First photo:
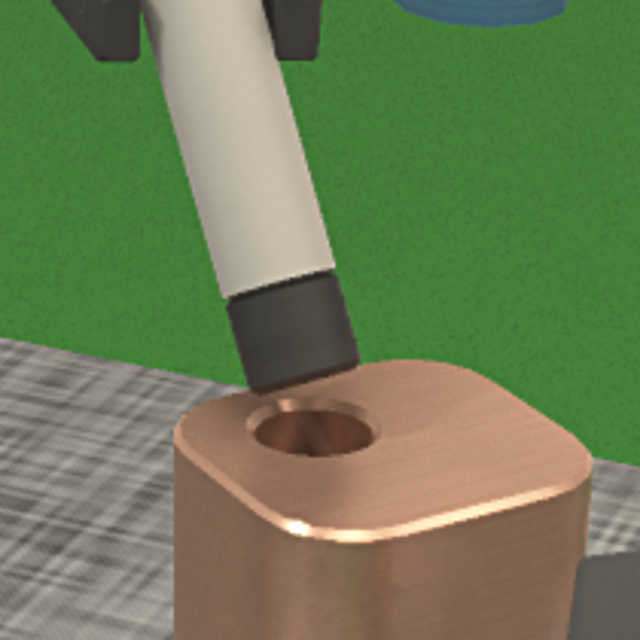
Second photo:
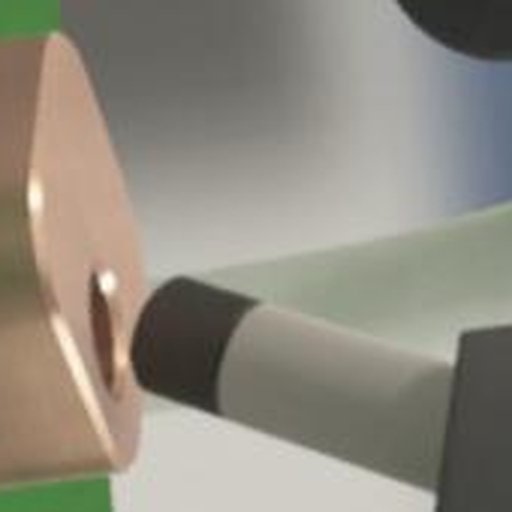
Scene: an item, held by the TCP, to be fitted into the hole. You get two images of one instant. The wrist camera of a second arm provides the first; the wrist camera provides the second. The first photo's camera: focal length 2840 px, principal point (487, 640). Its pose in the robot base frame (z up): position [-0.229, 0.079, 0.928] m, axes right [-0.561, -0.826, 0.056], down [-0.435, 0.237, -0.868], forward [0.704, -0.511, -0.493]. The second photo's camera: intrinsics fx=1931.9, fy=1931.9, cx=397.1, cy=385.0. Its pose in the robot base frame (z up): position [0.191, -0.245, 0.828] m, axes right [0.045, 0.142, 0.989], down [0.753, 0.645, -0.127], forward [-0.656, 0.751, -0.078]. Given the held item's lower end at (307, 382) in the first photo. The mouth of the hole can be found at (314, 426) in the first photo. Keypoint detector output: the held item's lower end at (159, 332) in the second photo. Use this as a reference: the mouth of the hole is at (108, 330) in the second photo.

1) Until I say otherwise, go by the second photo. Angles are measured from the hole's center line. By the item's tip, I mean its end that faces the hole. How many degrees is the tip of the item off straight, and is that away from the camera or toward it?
20°, away from the camera
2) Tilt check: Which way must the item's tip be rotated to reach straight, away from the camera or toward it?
The tip must be rotated 20° toward the camera.
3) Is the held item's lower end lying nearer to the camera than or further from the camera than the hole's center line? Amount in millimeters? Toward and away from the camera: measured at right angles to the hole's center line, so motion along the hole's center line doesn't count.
0 mm
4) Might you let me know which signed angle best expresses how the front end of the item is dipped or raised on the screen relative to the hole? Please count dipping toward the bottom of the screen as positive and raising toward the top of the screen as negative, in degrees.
-23°
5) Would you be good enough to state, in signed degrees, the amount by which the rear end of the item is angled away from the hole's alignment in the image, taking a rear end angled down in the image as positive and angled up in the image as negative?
+23°
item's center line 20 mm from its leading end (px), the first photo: (262, 222)
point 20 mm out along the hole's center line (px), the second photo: (278, 307)
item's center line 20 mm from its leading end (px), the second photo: (310, 383)
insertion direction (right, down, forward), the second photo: [-0.99, 0.13, 0.08]
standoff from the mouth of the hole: 6 mm
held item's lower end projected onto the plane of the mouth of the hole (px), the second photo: (110, 338)
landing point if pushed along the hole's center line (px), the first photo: (306, 426)
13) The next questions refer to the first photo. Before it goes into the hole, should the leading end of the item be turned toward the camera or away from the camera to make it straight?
away
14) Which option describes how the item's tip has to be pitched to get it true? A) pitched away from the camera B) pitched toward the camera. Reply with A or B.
A
